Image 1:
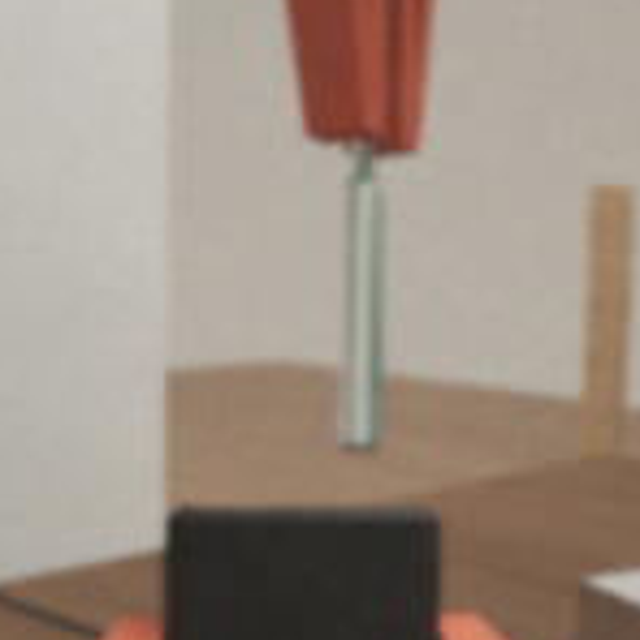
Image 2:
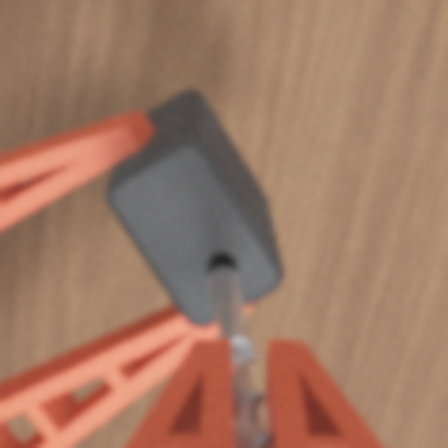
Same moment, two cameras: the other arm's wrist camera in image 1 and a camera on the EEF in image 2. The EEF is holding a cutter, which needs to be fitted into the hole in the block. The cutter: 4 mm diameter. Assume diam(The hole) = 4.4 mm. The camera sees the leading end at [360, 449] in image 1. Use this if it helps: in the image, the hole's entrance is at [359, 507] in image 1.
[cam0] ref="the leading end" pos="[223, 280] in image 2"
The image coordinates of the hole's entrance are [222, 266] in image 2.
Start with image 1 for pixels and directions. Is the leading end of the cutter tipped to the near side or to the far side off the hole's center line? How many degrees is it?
2 deg to the near side
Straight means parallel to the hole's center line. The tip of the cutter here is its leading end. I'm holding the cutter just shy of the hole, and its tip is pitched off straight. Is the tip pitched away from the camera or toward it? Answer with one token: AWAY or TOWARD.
TOWARD
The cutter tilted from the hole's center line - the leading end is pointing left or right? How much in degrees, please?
1 deg left
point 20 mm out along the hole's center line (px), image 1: [359, 307]
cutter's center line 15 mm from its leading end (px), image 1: [362, 301]
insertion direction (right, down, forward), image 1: [-0.01, 1.00, -0.05]
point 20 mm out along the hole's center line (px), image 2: [225, 317]
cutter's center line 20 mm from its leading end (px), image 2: [233, 333]
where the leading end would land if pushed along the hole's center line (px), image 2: [222, 266]
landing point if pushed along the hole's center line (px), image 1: [360, 507]
